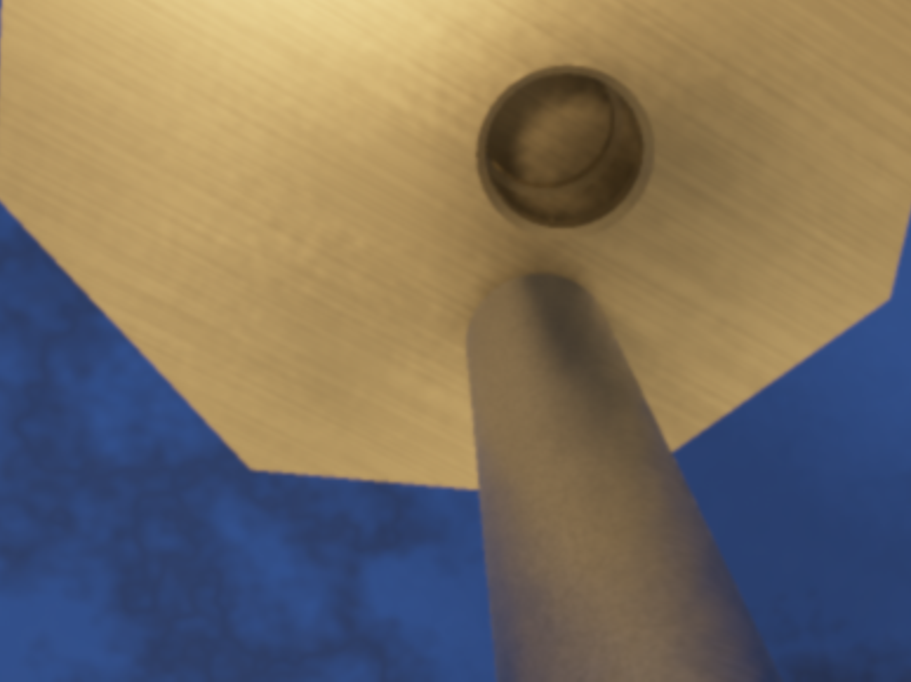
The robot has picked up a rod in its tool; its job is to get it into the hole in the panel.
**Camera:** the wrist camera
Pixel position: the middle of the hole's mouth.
(566,154)
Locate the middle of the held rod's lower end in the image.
(538,342)
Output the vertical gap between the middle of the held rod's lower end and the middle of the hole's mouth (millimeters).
2 mm
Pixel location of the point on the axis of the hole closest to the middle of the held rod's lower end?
(567,157)
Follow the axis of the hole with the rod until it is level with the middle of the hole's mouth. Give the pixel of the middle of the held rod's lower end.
(536,337)
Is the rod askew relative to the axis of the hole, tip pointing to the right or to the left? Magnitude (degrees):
Left, 1.0°
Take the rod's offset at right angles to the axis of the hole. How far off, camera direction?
31 mm too far from the camera.
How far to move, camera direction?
31 mm toward the camera.
